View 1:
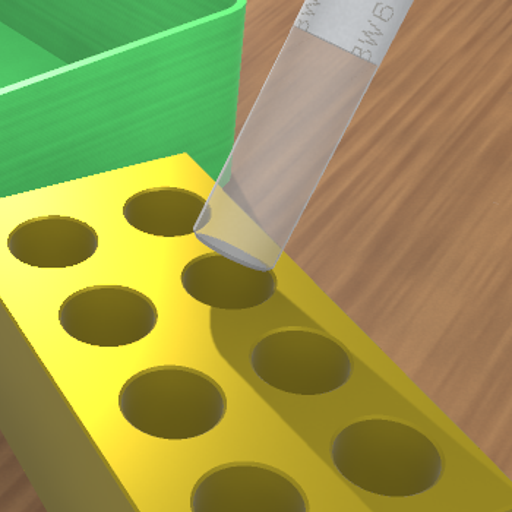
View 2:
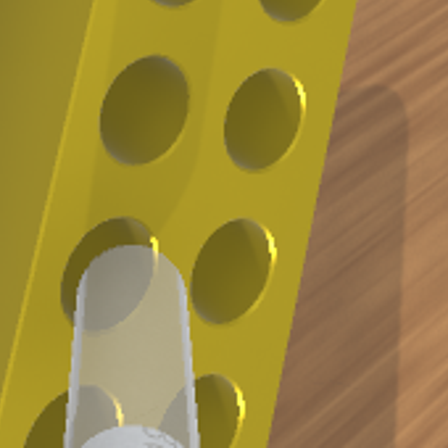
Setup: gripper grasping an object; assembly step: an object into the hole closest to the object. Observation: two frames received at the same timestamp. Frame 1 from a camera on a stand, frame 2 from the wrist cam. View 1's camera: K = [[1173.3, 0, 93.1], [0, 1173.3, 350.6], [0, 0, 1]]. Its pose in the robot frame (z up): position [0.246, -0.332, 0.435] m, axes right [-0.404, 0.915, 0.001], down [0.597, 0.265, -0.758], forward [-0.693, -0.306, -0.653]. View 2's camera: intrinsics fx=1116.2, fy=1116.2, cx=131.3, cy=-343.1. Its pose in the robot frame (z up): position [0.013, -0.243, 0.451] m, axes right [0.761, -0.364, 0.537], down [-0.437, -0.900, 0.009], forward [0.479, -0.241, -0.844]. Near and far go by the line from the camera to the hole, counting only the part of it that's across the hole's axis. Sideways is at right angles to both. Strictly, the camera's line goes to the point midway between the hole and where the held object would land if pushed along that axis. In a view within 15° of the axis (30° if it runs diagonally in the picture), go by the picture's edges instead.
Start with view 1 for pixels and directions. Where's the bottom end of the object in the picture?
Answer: (231, 252)

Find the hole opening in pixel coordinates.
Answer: (228, 279)

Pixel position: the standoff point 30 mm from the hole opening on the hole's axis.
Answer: (240, 154)

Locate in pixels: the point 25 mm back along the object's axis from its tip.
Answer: (288, 140)

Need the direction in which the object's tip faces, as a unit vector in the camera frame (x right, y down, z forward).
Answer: [-0.42, 0.86, 0.29]

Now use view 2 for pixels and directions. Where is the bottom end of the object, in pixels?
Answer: (131, 296)

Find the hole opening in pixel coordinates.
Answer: (110, 275)

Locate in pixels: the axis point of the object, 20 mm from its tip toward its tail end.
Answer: (131, 372)

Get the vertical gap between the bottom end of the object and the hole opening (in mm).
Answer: 7

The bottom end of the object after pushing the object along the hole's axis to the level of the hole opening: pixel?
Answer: (110, 276)

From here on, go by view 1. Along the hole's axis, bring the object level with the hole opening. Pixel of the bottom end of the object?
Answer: (228, 278)

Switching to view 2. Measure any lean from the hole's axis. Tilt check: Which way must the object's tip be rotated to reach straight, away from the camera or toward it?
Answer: The tip must be rotated 23.7° toward the camera.

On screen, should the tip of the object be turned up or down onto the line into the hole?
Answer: down

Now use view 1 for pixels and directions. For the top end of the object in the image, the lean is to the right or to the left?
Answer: right

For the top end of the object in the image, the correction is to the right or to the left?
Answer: left
